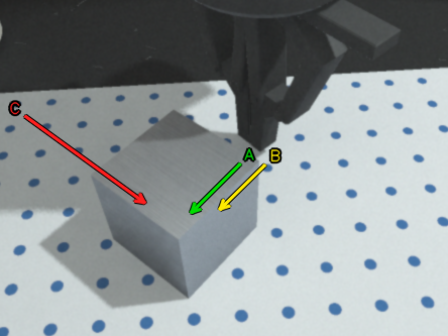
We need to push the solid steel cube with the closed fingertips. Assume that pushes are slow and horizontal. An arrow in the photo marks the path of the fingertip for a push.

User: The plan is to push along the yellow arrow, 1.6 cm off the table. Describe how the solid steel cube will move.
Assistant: It slides, and turns clockwise by about 10° (seen from above).
